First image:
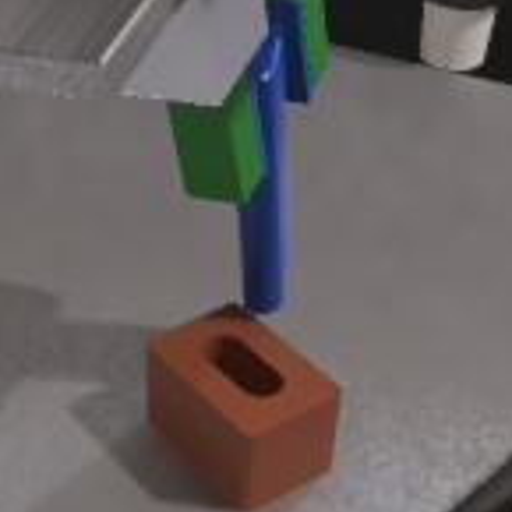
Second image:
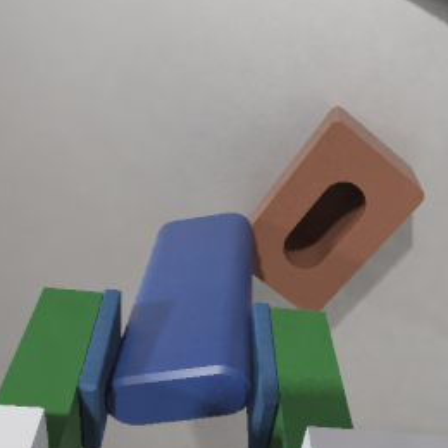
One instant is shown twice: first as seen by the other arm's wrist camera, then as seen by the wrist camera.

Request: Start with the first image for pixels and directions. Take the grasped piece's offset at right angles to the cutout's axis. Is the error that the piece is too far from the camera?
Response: Yes
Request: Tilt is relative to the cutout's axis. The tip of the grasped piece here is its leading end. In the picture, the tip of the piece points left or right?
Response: right
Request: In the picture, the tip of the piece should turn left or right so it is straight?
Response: left
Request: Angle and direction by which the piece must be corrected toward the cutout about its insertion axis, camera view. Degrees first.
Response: 45° counterclockwise
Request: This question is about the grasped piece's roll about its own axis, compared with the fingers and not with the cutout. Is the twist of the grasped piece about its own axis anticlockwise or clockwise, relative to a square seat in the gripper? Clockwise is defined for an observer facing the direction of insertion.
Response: anticlockwise
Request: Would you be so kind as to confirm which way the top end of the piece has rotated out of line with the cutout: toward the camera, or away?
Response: Toward
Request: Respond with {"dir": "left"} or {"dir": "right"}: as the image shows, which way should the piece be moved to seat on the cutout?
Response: {"dir": "left"}
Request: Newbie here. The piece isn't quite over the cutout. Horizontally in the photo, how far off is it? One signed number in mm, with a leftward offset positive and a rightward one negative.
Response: -3 mm
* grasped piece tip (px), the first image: [266, 284]
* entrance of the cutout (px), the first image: [242, 365]
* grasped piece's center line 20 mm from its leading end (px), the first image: [262, 201]
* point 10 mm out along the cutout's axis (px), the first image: [245, 322]
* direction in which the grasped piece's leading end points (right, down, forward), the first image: [0.11, 0.63, 0.77]
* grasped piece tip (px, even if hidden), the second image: [204, 234]
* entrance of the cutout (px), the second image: [323, 227]
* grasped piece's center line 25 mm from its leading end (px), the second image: [194, 296]
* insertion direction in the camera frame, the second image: [0.14, -0.50, 0.85]
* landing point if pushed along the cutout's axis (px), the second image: [206, 230]
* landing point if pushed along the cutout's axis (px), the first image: [265, 293]
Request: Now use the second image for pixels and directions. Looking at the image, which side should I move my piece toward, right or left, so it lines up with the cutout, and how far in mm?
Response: Right, 21 mm
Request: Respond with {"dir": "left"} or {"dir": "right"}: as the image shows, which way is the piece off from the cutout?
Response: {"dir": "left"}
